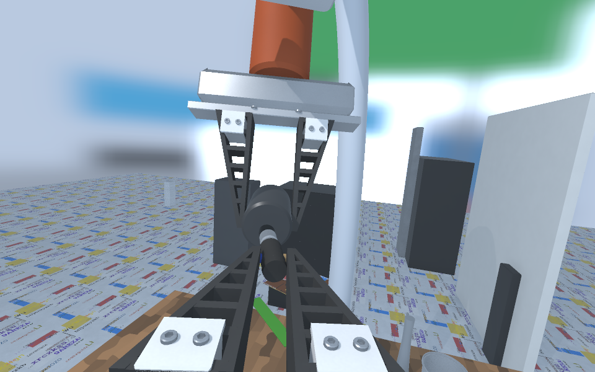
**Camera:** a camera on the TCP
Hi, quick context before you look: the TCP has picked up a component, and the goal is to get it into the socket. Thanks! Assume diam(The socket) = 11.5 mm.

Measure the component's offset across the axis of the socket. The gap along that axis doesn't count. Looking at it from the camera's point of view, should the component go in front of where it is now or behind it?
behind
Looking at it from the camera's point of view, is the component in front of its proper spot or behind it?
front
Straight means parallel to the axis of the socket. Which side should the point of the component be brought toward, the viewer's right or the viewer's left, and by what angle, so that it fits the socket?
The viewer's right, 8°
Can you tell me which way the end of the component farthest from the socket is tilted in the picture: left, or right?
Right
